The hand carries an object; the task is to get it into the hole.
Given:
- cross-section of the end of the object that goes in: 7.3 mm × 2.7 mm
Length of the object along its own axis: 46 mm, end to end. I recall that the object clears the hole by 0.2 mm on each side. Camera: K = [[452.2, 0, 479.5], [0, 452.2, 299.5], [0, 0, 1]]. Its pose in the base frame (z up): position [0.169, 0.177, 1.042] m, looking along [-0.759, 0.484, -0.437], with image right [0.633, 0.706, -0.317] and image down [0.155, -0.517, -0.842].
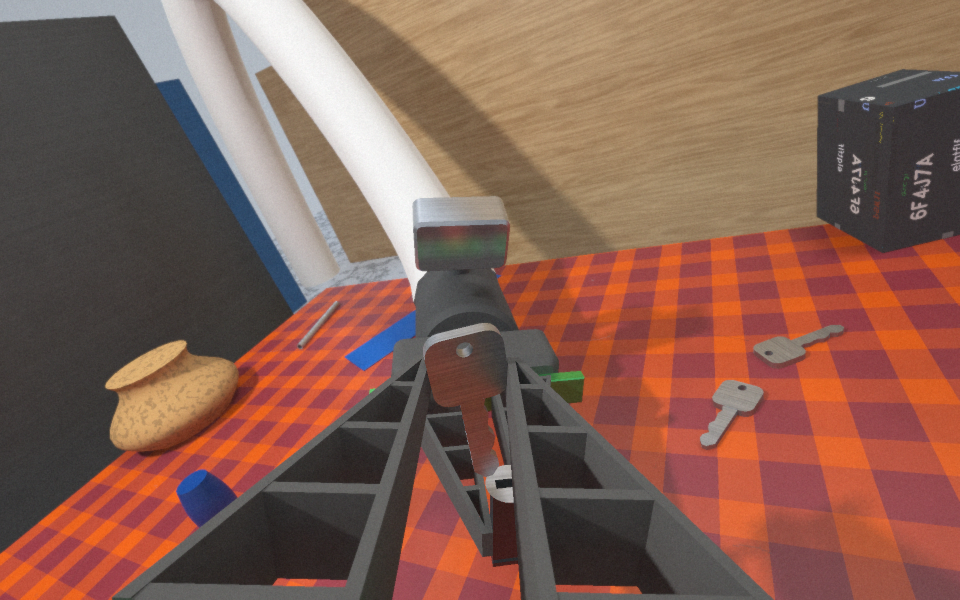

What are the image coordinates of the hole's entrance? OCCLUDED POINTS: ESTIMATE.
(509, 483)

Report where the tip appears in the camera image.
(488, 472)

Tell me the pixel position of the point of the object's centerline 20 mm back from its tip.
(477, 417)

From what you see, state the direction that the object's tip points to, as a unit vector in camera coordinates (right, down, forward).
[0.15, 0.88, 0.45]

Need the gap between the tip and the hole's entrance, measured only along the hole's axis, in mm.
3.5 mm

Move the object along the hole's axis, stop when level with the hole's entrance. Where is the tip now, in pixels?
(488, 481)

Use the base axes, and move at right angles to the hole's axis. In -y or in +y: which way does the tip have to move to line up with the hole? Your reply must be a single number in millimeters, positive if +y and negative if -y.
3.8

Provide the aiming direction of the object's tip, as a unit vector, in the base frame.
[-0.11, -0.13, -0.99]

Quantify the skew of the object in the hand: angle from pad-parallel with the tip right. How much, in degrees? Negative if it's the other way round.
10

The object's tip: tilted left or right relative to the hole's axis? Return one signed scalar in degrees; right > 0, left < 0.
8

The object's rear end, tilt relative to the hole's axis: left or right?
Left

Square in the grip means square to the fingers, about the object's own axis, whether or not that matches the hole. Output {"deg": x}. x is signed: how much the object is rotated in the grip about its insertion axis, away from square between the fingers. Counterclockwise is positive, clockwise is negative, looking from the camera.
{"deg": 13}

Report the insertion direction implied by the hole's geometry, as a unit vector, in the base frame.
[-0.17, -0.25, -0.95]

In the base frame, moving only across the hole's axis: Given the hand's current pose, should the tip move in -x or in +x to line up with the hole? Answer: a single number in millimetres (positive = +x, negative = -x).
4.2

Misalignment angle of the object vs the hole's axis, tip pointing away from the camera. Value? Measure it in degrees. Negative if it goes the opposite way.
2

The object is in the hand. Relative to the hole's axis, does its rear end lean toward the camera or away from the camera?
Toward

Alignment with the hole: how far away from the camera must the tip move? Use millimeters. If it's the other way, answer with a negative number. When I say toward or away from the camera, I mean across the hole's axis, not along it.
-0.4

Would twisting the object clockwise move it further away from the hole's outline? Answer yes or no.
No

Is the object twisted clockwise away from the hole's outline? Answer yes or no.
No
